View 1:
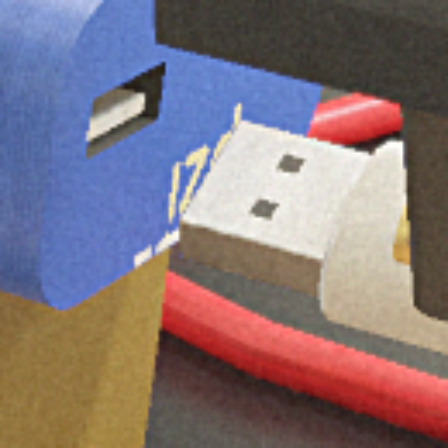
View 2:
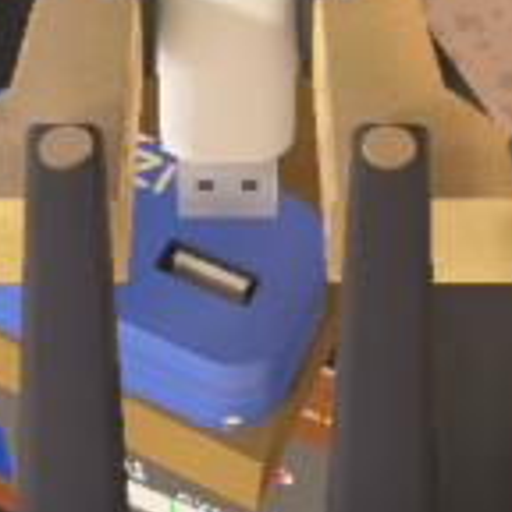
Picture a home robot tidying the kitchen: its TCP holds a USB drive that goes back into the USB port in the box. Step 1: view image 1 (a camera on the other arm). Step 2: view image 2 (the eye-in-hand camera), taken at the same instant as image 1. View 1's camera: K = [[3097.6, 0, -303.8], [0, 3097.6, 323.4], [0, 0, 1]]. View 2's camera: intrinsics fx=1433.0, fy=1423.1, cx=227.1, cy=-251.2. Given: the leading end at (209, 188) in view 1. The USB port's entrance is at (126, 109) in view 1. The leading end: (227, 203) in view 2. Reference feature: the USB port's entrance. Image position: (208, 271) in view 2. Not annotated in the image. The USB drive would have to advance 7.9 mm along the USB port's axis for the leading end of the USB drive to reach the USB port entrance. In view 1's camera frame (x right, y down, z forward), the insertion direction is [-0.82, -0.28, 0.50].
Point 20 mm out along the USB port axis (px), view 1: (361, 174)
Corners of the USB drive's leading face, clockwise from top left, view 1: (239, 118), (240, 159), (179, 259), (177, 218)
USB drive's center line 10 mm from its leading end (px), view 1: (330, 221)
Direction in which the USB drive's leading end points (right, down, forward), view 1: [-0.86, -0.27, 0.43]
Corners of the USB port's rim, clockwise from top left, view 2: (171, 236), (263, 276), (246, 309), (152, 267)
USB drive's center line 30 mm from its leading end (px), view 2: (227, 15)
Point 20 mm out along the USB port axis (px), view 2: (216, 162)
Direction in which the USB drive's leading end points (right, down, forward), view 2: [0.00, 0.86, 0.51]
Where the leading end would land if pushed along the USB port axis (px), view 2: (223, 244)
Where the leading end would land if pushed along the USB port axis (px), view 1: (119, 163)
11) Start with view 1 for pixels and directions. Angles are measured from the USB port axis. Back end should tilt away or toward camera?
toward
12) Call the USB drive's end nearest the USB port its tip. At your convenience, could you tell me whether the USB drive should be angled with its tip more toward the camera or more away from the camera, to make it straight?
Away
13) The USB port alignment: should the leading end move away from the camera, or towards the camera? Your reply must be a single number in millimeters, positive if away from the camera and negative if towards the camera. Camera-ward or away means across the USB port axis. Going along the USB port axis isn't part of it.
-1.7
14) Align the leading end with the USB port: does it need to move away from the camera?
No
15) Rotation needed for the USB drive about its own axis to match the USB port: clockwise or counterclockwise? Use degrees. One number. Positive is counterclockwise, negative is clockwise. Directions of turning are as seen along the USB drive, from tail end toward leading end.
-25.1
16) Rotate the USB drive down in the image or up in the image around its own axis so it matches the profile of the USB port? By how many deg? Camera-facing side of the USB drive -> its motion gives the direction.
Up, 25.1 degrees
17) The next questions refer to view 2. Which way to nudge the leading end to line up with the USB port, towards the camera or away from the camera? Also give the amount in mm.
Towards, 4.2 mm
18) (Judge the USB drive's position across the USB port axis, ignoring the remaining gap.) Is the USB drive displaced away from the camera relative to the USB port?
Yes
